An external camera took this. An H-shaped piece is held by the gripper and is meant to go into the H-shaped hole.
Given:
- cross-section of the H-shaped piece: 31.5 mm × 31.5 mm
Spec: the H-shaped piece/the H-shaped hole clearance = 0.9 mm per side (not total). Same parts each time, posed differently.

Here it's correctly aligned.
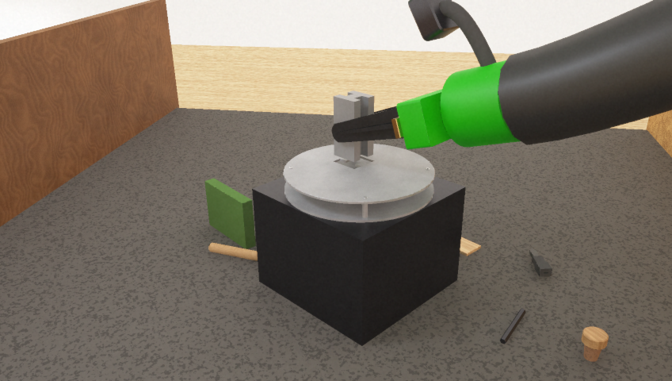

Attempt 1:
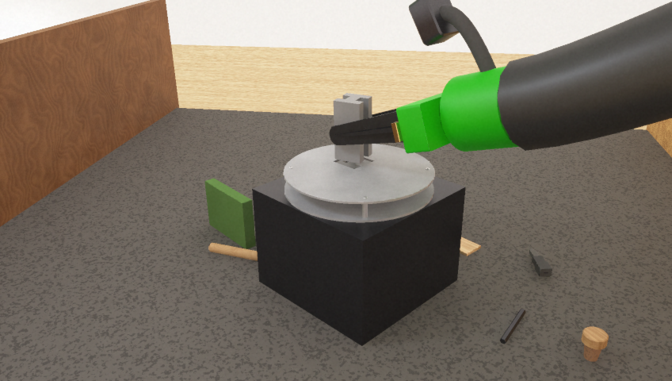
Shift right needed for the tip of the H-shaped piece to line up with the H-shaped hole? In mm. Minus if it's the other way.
0

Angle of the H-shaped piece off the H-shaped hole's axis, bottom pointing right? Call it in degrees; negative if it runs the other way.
1

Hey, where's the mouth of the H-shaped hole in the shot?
(353, 161)

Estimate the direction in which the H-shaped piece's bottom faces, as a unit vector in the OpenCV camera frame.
[0.03, 0.90, 0.44]

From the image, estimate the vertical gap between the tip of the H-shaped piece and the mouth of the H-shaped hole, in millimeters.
5 mm
